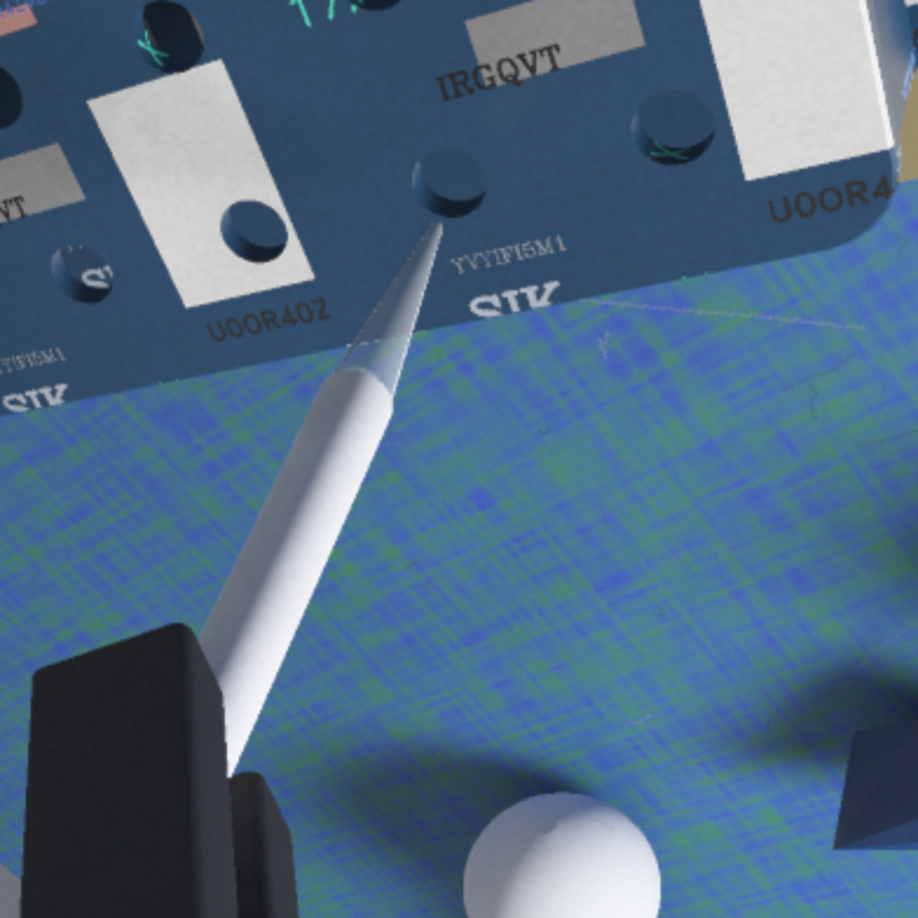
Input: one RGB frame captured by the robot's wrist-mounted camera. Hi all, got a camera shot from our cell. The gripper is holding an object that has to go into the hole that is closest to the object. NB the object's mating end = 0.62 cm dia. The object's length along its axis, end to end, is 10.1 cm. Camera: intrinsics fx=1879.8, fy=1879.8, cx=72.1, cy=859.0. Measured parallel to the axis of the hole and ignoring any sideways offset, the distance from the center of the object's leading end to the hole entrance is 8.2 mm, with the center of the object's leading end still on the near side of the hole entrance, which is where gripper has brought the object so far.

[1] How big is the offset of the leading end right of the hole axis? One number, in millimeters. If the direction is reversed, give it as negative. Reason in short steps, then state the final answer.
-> Leading end at x=436, y=226, hole at x=449, y=183
Gap along the axis ≈ 8.2 mm
Pushed straight in, it lands at x=457, y=182
Its miss has a component of 7.0 px right
Scale that way ≈ 9.77 px/mm
Offset = 7.0 / 9.77 = 0.7 mm
Answer: +0.7

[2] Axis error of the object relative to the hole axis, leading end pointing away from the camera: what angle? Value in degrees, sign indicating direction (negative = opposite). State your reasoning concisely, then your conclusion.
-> If it were straight, the object would be seen about 35° from end-on
It's seen about 35° from end-on
Its tail end leans 35 - 35 = 0°
Answer: 0

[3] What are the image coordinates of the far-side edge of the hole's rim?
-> x=435, y=213

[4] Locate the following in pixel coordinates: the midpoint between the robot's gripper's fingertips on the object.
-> x=165, y=750

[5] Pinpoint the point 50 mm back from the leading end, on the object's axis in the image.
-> x=284, y=554

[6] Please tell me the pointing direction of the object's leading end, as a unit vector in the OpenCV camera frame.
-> [0.37, -0.75, 0.56]

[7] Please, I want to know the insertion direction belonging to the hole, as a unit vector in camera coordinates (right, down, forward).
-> [0.37, -0.75, 0.56]

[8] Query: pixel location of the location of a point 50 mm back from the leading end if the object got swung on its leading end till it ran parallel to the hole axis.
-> x=284, y=554
